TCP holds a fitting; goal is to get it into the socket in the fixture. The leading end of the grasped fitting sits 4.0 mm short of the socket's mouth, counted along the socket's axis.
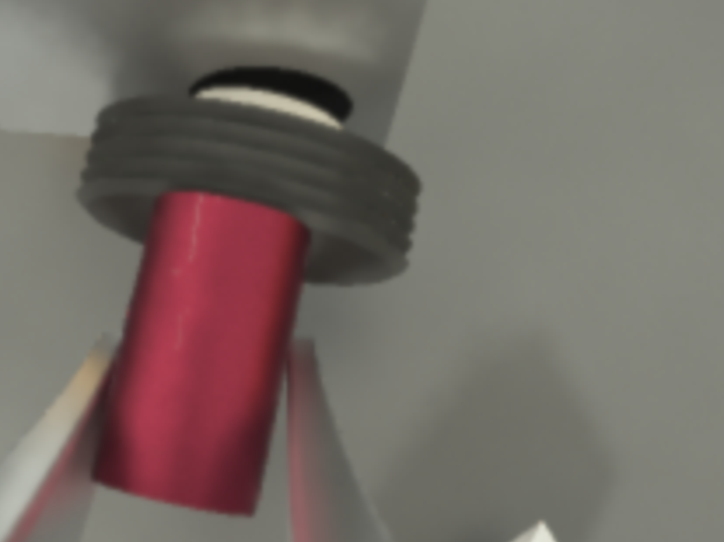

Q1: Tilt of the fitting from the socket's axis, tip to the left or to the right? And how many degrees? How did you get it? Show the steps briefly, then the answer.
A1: Tip at [266, 120]
50 mm back along its center line: [199, 422]
If it were straight, that would be at [240, 427]
The difference has a component of 41.9 px to the left
At about 6.62 px/mm, that's 41.9 / 6.62 = 6.3 mm
Its back end leans asin(6.3 / 50) = 7° that way, so its tip points to the right
Answer: Right, 7°
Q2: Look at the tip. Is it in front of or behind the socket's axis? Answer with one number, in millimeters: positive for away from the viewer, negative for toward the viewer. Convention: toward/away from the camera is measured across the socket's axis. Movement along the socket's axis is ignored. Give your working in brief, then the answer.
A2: Tip at [266, 120], socket at [270, 103]
Gap along the axis ≈ 4.0 mm
Pushed straight in, it lands at [267, 98]
Its miss has a component of 4.6 px toward the viewer
Scale that way ≈ 2.48 px/mm
Offset = 4.6 / 2.48 = 1.9 mm
Answer: -1.9
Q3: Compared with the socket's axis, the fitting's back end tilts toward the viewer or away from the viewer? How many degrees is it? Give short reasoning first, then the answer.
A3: If it were straight, the fitting would be seen about 67° from end-on
It's seen about 71° from end-on
Its back end leans 71 - 67 = 4° away from the viewer, so its tip points toward the viewer
Answer: Away, 4°
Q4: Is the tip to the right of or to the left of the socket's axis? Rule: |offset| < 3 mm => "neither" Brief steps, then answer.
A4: Tip at [266, 120], socket at [270, 103]
Gap along the axis ≈ 4.0 mm
Pushed straight in, it lands at [267, 98]
Its miss has a component of 2.8 px to the left
Scale that way ≈ 5.98 px/mm
Offset = 2.8 / 5.98 = 0.5 mm
Answer: neither
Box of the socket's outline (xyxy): [188, 65, 353, 135]
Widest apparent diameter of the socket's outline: 165 px
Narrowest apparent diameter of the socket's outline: 68 px
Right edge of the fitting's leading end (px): [341, 136]
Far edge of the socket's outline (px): [267, 134]
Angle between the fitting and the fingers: 61°
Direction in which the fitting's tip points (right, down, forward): [0.20, -0.92, 0.33]
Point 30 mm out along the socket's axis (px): [256, 277]
